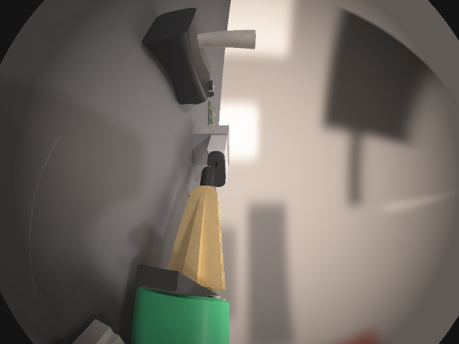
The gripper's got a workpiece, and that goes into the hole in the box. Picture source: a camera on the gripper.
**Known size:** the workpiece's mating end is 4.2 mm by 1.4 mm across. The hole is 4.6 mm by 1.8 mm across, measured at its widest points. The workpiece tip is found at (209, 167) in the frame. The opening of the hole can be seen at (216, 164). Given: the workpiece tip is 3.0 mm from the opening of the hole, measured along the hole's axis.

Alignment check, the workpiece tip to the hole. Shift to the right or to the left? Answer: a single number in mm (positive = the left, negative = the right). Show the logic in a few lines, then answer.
Leading end at (209, 167), hole at (216, 164)
Gap along the axis ≈ 3.0 mm
Pushed straight in, it lands at (209, 165)
Its miss has a component of 6.4 px to the left
Scale that way ≈ 1.16 px/mm
Offset = 6.4 / 1.16 = 5.5 mm
Answer: -5.5

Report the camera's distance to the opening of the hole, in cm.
14.0 cm

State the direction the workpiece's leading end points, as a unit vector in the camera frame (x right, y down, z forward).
[-0.01, -0.72, 0.70]

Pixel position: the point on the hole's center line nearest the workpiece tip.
(215, 166)

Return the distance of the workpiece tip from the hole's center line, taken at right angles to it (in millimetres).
5.9 mm
